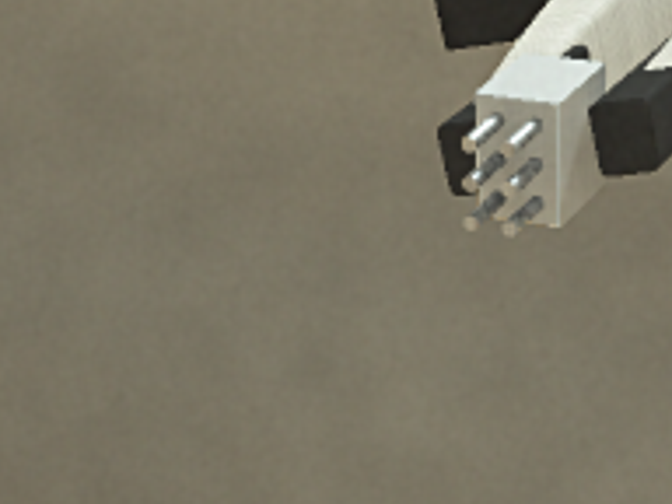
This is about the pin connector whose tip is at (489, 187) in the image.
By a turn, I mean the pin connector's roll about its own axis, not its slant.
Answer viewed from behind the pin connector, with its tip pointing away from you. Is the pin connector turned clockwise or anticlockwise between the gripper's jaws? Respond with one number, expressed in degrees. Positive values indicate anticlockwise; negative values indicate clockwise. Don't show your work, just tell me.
13.3

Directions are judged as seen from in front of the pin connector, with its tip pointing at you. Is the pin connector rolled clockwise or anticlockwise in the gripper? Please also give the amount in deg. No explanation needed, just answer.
Clockwise, 13.3°

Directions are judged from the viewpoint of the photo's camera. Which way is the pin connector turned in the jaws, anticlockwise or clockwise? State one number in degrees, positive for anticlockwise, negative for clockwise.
-13.3

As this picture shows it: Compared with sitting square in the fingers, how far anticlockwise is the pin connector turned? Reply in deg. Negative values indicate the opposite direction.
-13.3
